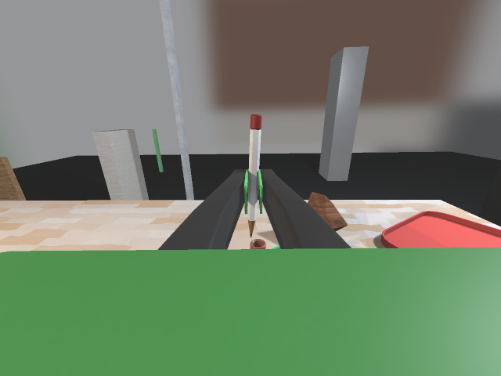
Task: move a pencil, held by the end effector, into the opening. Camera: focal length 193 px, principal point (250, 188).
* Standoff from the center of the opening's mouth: 6.1 mm
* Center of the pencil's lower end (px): (250, 237)
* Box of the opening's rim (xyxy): [252, 240, 263, 246]

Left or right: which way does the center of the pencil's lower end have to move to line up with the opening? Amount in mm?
Right, 6.5 mm

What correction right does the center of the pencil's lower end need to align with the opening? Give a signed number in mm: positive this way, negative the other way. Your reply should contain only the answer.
6.5
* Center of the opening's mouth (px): (257, 243)
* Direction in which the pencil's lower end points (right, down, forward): [-0.04, 0.94, 0.34]

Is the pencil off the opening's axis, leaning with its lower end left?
Yes
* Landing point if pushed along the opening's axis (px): (251, 242)
